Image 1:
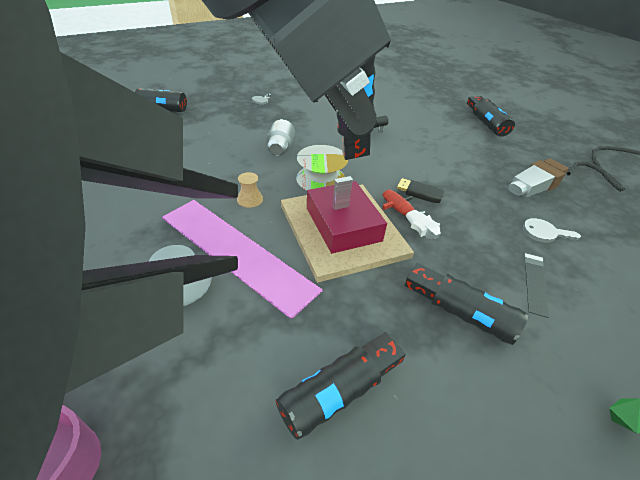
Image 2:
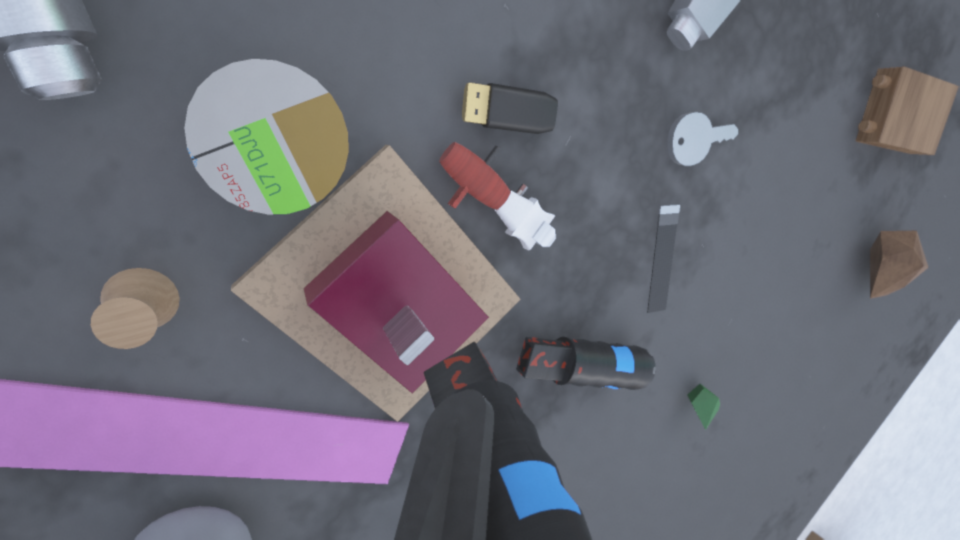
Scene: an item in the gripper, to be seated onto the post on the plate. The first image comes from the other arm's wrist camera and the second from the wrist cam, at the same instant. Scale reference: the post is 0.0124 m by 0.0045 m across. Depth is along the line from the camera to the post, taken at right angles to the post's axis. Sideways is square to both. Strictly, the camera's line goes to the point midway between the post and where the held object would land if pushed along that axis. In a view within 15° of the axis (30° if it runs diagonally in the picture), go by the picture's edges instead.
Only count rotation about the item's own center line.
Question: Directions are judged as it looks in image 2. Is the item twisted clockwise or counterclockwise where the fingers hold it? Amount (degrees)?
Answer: 7.5° clockwise
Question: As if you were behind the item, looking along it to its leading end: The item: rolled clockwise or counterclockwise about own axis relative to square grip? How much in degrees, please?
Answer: 7.5° clockwise
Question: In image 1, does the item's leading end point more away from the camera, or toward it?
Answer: away
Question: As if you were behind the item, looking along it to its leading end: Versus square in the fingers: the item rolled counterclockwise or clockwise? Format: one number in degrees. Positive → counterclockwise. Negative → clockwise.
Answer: -7.5
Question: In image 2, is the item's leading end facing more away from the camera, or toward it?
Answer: away
